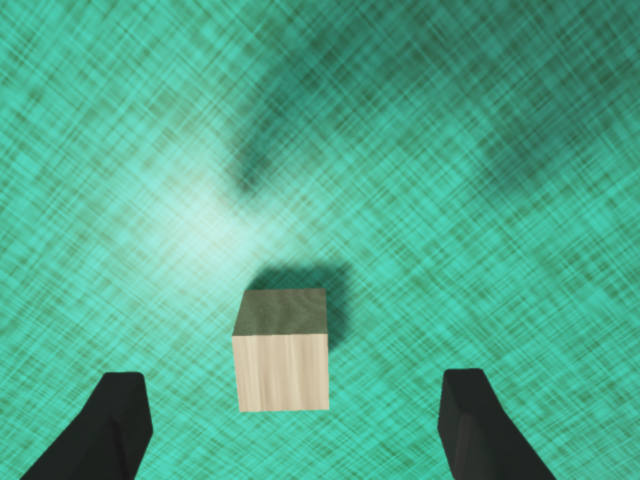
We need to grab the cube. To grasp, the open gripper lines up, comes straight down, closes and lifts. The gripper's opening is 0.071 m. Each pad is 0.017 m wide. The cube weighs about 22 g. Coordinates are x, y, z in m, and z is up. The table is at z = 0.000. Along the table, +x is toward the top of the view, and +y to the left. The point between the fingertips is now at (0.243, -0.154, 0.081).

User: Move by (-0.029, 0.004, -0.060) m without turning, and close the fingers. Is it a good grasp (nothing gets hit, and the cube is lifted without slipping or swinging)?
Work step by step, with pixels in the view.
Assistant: Open fingertips: (197, 353) and (383, 351)
Their height above the table: 0.021 m
Way in: clear.
The fingers overlap it by 0.012 m from their tips.
Width at the pads: 0.032 m
Once gripped, the pads press on it head-on.
Weight: about 22 g
Center of mass: (284, 347), 0.000 m horizontally from the middle of where it's gripped
The pads can hold that.
Answer: Yes.
